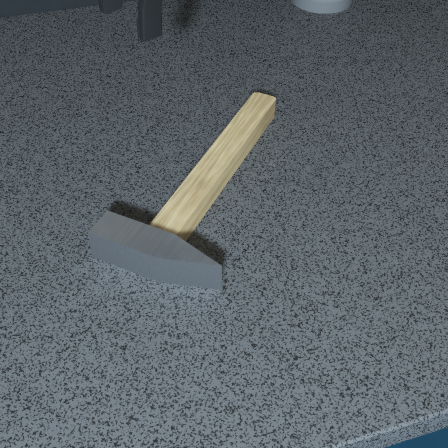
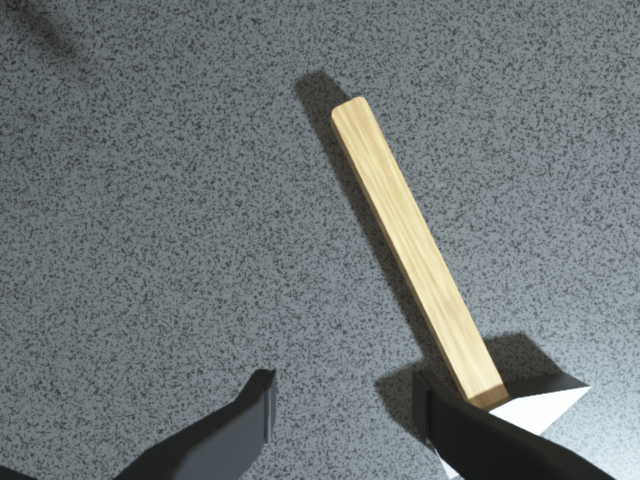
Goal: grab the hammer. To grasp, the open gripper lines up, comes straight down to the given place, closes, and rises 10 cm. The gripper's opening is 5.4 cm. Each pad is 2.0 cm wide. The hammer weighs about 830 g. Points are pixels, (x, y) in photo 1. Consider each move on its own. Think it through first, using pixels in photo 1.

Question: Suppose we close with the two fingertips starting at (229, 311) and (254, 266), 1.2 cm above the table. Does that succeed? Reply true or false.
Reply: Way in: clear.
Between the pads: nothing. They close 0.9 cm to the side of it.
Answer: false

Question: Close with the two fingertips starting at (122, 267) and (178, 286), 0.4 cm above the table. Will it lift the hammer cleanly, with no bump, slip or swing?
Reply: Way in: a finger hits the hammer at (125, 238).
Answer: No.
